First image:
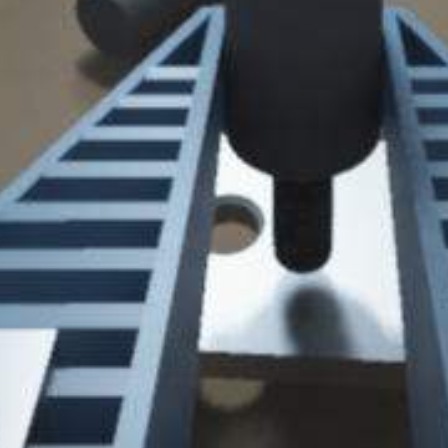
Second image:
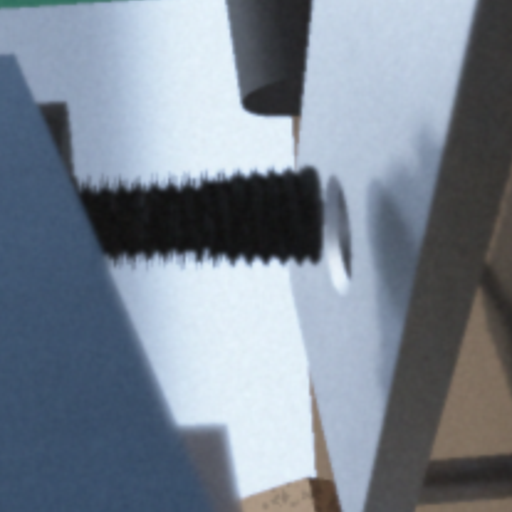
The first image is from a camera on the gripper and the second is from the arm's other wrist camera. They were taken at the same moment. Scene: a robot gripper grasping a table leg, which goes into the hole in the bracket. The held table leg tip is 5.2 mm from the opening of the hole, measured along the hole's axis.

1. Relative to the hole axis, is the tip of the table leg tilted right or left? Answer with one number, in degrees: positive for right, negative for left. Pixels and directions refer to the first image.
-0.3
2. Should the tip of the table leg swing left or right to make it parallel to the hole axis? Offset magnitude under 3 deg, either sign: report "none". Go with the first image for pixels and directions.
none
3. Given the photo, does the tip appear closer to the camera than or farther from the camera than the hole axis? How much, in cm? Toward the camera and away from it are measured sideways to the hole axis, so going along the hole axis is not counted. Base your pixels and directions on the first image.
1.10 cm closer
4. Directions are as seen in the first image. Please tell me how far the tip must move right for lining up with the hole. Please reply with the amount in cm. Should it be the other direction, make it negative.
-1.23
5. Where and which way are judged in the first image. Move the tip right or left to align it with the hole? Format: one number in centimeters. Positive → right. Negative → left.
-1.23
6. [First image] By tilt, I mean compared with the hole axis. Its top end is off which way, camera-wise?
Away from the camera.
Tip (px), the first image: [302, 250]
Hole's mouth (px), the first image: [227, 223]
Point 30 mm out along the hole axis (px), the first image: [221, 79]
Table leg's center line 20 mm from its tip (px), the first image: [303, 144]
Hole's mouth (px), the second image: [337, 235]
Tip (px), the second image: [317, 215]
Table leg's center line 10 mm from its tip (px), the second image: [212, 219]
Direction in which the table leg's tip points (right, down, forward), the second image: [1.00, -0.04, -0.06]
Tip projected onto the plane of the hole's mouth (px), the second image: [371, 210]
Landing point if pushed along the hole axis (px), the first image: [302, 275]
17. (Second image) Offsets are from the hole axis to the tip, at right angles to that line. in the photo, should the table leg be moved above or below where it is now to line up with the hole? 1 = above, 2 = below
2
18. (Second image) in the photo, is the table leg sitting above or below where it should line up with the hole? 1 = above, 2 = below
1
